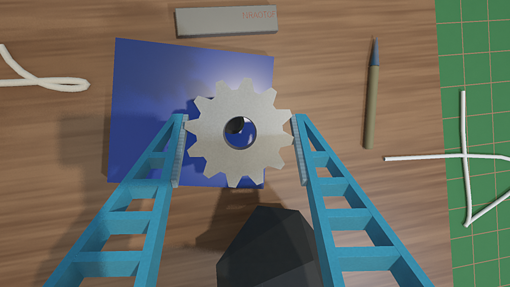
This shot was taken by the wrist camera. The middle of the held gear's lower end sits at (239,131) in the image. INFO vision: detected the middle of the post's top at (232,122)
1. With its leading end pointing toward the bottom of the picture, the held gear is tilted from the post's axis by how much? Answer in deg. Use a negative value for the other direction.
0

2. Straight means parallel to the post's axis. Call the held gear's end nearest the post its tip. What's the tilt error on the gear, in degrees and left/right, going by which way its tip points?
8° right

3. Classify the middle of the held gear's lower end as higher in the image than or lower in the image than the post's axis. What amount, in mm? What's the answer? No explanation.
Lower, 4.7 mm

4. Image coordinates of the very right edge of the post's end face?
(241,122)

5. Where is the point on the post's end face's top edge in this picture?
(232,113)

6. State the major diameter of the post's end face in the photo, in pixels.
17 px

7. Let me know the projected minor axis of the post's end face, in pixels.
17 px

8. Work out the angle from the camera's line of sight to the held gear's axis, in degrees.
2°

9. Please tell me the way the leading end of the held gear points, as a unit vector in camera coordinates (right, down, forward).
[-0.05, -0.06, 1.00]

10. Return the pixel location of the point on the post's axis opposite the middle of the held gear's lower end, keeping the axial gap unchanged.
(240,121)

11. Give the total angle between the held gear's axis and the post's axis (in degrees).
8°

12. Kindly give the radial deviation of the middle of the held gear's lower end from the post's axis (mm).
4.7 mm
